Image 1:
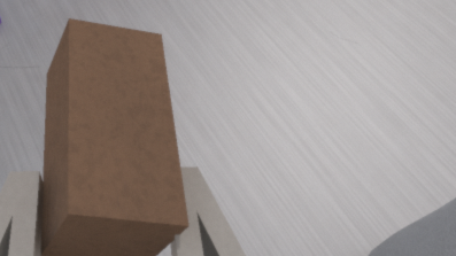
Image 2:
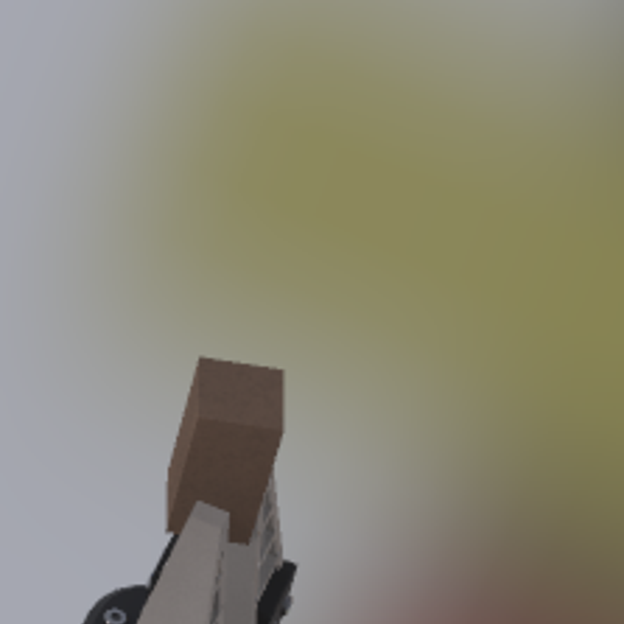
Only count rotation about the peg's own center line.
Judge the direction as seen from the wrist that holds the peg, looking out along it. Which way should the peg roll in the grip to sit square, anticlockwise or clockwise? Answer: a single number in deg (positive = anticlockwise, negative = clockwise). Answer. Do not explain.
20
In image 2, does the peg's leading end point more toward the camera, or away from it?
toward
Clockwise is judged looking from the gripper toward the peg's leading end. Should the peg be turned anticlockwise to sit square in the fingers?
yes
